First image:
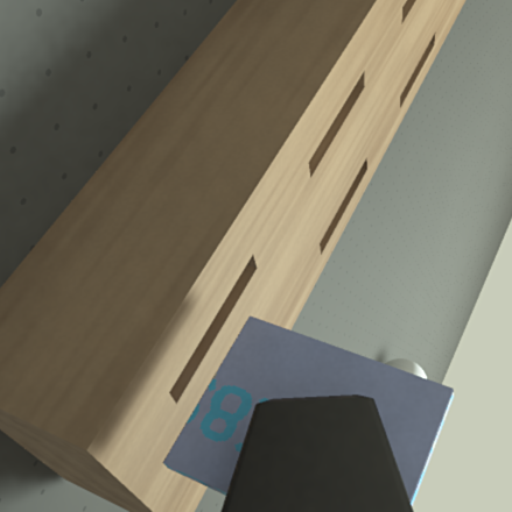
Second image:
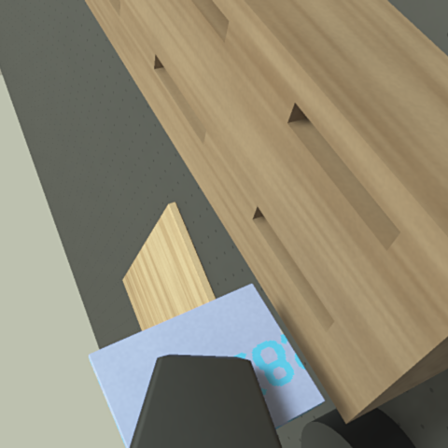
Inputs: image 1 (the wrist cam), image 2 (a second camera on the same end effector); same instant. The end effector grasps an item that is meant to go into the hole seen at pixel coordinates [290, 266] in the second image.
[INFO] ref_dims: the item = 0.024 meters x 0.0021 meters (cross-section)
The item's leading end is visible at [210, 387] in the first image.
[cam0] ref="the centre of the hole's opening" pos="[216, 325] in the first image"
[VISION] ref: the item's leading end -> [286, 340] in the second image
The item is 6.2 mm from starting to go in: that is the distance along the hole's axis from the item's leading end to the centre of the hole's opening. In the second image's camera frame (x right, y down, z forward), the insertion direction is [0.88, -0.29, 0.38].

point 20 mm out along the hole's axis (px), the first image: [331, 370]
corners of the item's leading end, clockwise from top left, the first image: [249, 315], [252, 322], [166, 467], [161, 462]
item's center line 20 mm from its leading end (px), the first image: [337, 439]
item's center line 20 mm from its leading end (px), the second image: [184, 390]
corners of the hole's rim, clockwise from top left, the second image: [257, 205], [334, 321], [326, 332], [252, 219]
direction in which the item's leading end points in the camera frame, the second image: [0.88, -0.34, 0.33]
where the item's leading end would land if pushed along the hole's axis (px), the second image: [314, 327]
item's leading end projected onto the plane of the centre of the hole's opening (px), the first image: [173, 371]
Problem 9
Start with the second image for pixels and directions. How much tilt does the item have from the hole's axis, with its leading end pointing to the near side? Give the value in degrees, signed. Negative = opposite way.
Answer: 4
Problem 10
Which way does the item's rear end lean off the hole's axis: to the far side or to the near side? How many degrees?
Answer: 4° to the far side
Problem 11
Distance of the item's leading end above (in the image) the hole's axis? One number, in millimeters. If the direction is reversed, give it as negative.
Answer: -11.8
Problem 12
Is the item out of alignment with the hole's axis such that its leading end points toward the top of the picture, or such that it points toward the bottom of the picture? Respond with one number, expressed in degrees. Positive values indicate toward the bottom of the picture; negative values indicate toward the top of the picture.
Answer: -2
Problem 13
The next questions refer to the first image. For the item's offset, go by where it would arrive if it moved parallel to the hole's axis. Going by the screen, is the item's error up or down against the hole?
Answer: The error is down on the screen.
